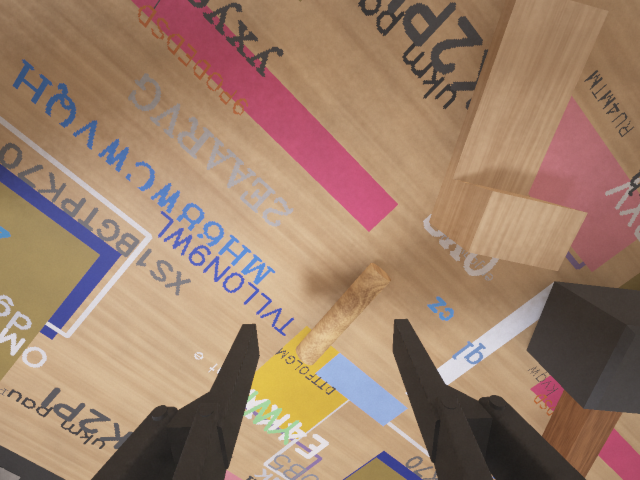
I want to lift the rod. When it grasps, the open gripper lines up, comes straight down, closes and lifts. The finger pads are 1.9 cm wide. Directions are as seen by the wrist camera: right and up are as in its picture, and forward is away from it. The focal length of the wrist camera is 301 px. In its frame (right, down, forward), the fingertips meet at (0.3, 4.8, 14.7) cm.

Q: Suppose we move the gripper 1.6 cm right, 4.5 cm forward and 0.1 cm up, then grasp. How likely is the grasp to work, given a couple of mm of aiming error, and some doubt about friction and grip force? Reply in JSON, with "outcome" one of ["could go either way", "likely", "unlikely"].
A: {"outcome": "could go either way"}
